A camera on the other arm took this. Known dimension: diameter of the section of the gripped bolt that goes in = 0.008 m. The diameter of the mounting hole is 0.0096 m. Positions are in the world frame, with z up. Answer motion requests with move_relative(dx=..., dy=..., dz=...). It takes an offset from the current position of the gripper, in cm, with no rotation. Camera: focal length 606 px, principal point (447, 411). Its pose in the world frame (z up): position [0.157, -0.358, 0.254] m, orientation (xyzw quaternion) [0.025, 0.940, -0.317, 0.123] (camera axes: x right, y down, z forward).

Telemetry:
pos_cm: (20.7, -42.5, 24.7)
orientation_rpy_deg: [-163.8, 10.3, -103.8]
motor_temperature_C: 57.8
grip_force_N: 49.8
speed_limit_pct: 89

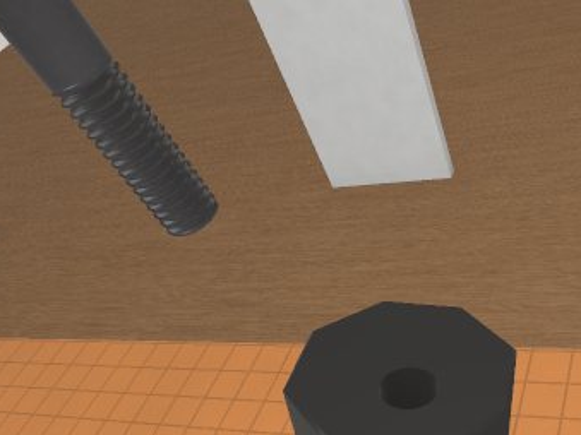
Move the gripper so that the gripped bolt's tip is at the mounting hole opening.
move_relative(dx=-2.1, dy=0.9, dz=-3.1)
